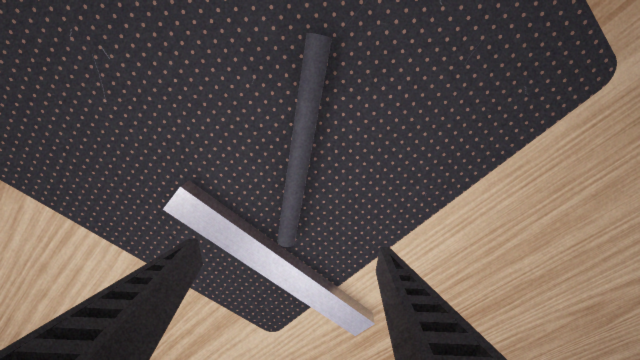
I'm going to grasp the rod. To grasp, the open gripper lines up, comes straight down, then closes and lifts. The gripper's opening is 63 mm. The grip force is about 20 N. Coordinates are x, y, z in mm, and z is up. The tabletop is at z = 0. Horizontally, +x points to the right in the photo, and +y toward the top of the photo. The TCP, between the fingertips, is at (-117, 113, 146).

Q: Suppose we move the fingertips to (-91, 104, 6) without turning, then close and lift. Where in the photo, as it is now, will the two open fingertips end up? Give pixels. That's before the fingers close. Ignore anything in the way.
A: (304, 154) and (373, 157)

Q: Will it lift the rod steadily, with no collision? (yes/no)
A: no
